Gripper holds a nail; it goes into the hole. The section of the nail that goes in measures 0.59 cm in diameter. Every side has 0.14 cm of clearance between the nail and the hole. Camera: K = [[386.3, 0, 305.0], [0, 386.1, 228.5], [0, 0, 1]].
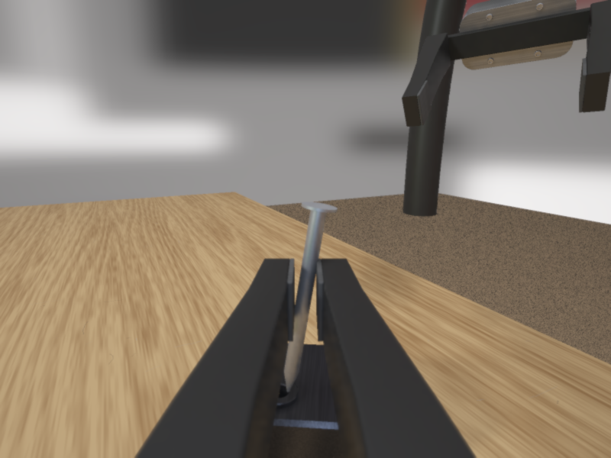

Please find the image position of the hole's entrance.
(278, 390)
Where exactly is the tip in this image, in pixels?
(288, 391)
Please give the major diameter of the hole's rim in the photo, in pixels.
21 px
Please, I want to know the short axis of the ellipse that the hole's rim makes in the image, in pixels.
13 px
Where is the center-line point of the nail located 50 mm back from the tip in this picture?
(307, 274)
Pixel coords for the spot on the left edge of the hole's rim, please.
(267, 390)
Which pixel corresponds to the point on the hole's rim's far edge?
(278, 383)
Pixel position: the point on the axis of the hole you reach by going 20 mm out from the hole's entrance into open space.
(277, 347)
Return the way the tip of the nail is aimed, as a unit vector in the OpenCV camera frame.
[-0.16, 0.96, 0.22]
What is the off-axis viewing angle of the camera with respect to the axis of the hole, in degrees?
53 degrees
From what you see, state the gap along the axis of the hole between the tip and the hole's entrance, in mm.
3 mm
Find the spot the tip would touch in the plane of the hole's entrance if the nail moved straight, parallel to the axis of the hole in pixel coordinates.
(288, 398)
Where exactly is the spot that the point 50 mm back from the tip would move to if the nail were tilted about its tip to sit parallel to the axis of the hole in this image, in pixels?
(286, 274)
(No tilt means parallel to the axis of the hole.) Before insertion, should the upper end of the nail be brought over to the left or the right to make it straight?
left
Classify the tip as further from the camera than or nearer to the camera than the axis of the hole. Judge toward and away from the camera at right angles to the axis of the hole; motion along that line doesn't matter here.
nearer
